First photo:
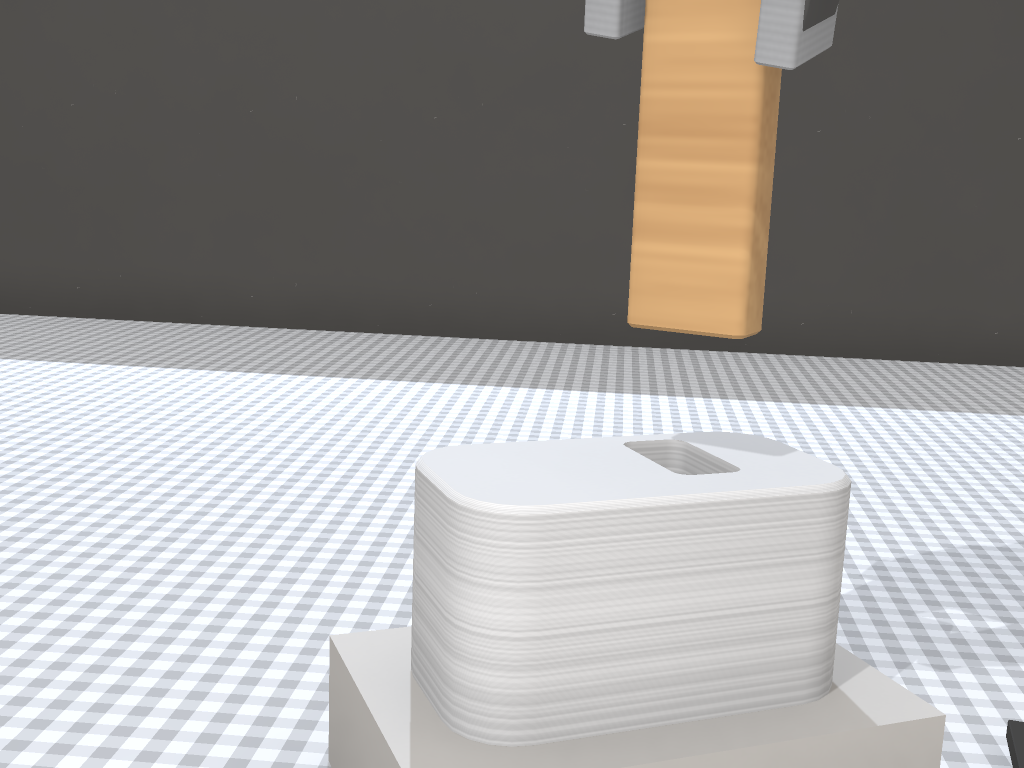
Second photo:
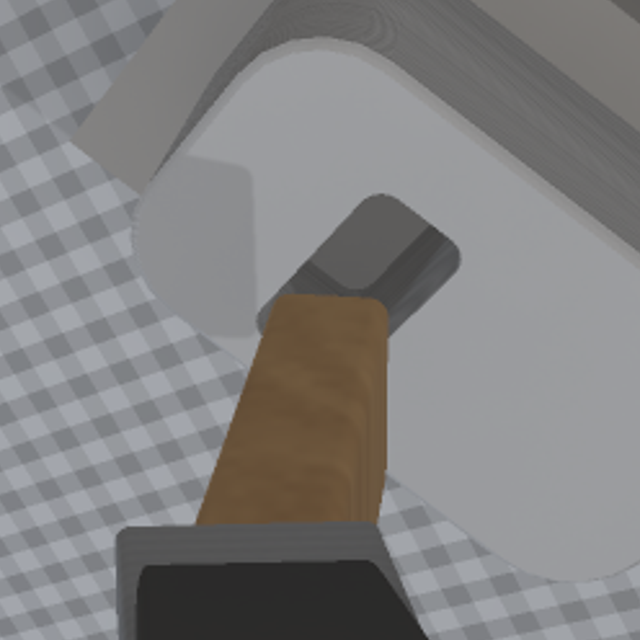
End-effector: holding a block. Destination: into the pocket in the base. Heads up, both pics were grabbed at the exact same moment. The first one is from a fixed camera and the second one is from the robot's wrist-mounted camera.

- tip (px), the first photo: (693, 330)
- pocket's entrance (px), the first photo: (679, 456)
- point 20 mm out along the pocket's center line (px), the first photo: (686, 354)
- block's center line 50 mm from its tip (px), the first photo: (711, 57)
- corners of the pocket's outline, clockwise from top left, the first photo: (618, 442), (680, 438), (746, 471), (679, 475)
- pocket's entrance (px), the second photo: (355, 292)
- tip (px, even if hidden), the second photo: (331, 390)
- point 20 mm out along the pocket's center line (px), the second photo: (333, 375)
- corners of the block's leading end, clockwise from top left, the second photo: (280, 295), (381, 301), (380, 480), (284, 471)
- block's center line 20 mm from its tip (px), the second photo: (303, 498)
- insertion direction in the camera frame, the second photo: [0.29, -0.46, 0.84]
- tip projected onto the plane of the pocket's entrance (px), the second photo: (359, 283)
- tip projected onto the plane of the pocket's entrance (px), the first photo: (684, 457)

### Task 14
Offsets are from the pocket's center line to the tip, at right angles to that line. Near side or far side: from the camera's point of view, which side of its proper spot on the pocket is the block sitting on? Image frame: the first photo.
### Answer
Near side

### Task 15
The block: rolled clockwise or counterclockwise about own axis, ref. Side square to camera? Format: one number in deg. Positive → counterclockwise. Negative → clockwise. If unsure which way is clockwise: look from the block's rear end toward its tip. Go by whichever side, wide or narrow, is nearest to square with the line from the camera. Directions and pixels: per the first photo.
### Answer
-21

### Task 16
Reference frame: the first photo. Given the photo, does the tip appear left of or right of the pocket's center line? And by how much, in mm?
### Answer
right, 1.0 mm

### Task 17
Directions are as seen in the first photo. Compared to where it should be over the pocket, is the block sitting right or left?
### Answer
right

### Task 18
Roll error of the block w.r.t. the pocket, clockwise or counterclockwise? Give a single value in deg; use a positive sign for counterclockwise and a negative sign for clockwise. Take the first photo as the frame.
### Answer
39

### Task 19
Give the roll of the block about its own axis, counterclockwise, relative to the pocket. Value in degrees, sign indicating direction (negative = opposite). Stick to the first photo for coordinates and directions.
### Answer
39

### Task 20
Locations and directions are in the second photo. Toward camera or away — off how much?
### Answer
1.3 mm toward the camera.

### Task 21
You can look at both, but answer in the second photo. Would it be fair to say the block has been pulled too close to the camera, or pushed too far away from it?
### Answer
pulled
